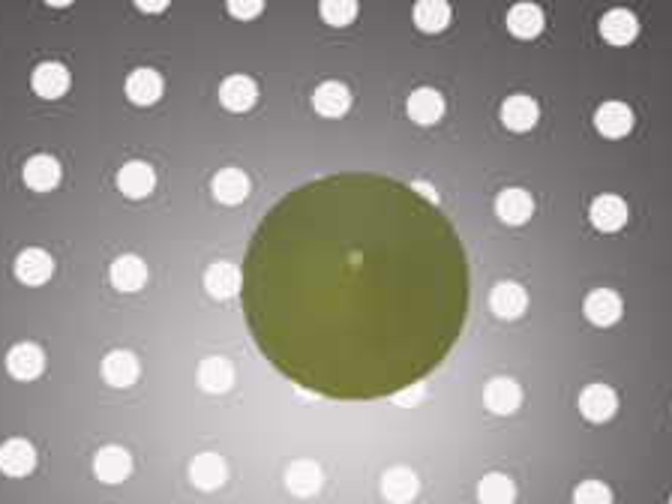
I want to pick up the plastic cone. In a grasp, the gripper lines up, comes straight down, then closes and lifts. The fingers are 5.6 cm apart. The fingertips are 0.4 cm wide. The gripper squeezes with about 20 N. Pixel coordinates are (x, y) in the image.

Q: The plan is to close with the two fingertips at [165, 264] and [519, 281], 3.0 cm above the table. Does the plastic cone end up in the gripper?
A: Yes.
